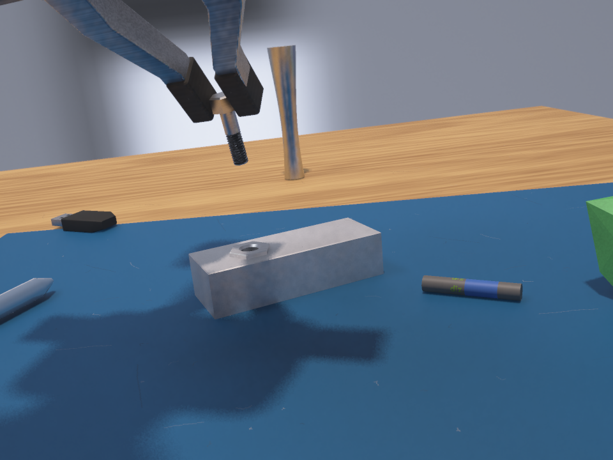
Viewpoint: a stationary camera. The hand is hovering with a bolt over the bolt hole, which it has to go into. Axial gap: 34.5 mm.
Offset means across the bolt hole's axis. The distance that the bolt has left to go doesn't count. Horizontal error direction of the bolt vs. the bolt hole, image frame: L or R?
R
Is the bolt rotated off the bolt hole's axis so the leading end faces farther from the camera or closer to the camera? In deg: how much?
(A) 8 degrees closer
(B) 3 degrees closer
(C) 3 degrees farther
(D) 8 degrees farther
D
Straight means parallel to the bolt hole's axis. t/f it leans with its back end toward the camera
true
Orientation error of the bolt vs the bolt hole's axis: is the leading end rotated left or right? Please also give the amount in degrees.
8 degrees right
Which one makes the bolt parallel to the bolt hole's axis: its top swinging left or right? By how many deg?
8 degrees right
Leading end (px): [241, 162]
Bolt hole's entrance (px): [249, 247]
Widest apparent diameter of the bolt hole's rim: 18 px
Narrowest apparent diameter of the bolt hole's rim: 5 px
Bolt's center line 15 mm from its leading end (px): [230, 125]
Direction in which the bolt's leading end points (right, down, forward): [0.21, 0.87, 0.44]
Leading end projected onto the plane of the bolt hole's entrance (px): [251, 247]
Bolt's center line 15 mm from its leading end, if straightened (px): [236, 123]
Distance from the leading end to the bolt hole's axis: 1 mm
